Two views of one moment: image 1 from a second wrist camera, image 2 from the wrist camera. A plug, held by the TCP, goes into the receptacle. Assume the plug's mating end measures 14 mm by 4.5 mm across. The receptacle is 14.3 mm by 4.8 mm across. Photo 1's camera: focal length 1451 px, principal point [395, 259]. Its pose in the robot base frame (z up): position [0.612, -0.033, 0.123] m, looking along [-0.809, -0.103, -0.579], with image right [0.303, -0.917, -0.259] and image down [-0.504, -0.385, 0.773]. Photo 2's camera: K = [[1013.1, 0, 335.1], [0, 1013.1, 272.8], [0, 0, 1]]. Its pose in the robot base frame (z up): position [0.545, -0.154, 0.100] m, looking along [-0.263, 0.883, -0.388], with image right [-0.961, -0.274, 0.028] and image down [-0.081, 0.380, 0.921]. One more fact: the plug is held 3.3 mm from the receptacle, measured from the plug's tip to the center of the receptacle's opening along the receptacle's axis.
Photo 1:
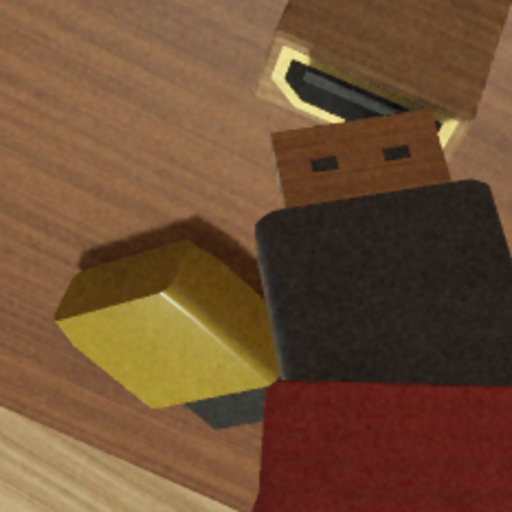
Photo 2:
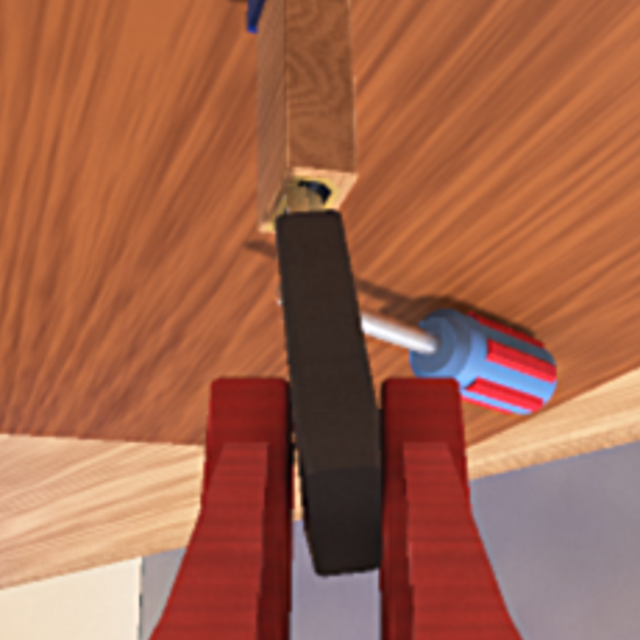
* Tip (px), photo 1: [350, 134]
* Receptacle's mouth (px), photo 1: [360, 107]
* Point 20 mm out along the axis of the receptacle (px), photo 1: [292, 285]
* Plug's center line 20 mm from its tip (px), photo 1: [399, 333]
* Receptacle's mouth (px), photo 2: [305, 206]
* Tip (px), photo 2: [305, 228]
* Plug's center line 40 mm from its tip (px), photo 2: [338, 467]
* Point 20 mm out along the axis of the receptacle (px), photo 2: [307, 350]
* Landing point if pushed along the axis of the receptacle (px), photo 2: [305, 206]
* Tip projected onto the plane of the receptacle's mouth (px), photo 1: [360, 107]
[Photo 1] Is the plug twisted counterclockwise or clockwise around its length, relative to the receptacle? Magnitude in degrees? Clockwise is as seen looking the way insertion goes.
Counterclockwise, 16°
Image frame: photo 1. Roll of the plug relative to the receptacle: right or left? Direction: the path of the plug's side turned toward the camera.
Left
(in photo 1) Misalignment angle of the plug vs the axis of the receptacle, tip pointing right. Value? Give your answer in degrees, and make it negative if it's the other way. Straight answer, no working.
-28
